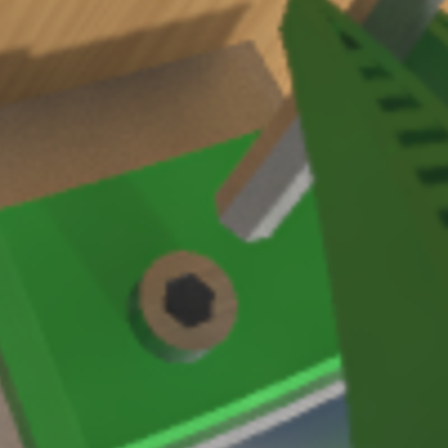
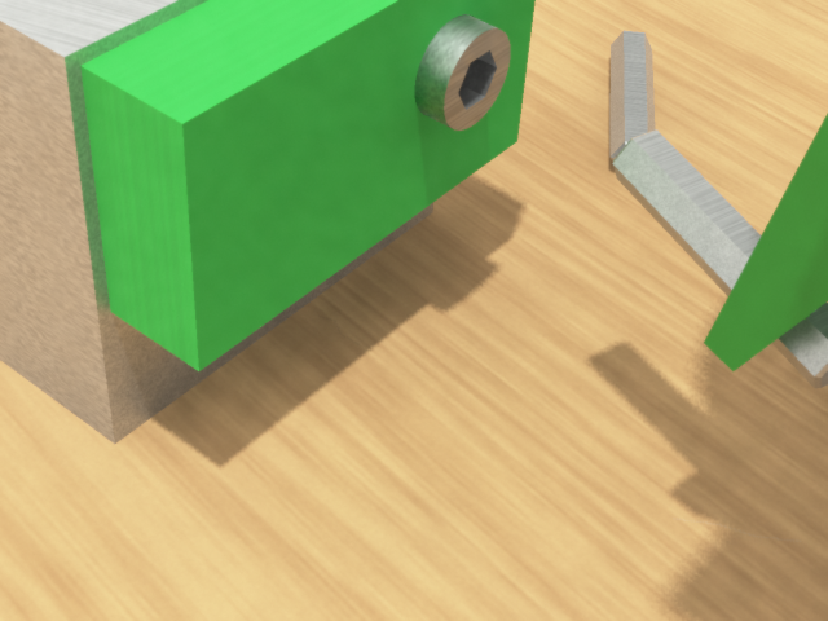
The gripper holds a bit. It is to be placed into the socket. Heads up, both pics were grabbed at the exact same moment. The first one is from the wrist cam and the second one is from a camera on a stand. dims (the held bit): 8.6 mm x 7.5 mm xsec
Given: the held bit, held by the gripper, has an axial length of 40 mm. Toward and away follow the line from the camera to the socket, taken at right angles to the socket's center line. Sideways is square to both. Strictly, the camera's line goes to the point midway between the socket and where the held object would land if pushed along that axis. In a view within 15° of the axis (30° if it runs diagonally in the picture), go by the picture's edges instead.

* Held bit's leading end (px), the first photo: (239,218)
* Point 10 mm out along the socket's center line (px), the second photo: (535,108)
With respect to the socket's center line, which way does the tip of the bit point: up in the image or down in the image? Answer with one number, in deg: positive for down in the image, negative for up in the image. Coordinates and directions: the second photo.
-18
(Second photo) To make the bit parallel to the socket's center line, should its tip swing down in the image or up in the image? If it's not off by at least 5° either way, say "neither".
Down
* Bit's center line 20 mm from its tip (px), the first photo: (328,100)
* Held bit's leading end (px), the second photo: (634,152)
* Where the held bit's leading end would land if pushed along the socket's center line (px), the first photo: (166,296)
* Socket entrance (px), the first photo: (189,300)
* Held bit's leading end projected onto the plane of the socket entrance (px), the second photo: (490,81)
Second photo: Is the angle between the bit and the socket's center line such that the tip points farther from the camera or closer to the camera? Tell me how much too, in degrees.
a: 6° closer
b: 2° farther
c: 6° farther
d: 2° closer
c
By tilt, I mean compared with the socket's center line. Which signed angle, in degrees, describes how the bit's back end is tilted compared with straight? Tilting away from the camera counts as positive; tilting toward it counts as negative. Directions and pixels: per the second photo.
-6°
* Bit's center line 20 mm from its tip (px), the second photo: (731,252)
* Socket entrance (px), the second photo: (477,80)
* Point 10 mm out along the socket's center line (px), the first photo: (218,271)
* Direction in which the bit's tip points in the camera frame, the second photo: [-0.55, -0.70, 0.46]
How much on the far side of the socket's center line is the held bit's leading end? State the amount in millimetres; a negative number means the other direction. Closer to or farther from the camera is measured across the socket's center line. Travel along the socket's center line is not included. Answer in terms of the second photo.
4
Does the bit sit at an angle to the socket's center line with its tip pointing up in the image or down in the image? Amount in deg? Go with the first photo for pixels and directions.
4° down
